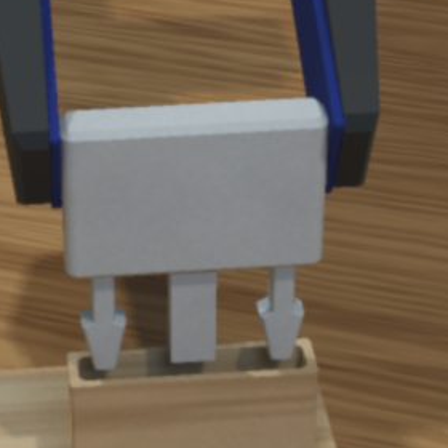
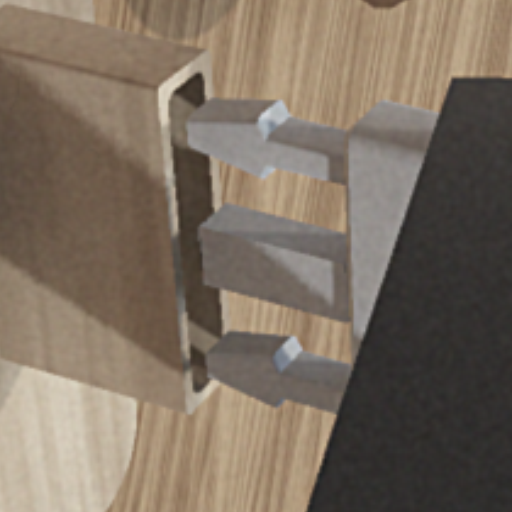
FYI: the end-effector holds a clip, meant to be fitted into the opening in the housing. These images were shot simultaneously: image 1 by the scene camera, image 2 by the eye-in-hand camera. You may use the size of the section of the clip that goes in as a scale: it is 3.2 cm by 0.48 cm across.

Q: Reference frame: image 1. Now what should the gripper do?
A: It's lined up and straight, so guide it straight in.
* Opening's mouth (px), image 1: (191, 362)
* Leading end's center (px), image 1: (191, 354)
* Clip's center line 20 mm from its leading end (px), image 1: (192, 238)
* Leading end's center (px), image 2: (210, 242)
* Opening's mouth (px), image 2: (198, 238)
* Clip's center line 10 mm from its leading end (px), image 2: (304, 267)
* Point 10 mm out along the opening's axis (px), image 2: (291, 263)
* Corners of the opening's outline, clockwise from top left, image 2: (166, 95), (203, 66), (226, 366), (193, 399)
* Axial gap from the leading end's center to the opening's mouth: 1.4 mm
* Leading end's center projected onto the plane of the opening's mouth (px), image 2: (198, 238)
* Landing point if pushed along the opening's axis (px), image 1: (191, 362)
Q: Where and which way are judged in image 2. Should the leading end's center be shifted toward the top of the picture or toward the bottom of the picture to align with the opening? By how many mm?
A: 0.0 mm
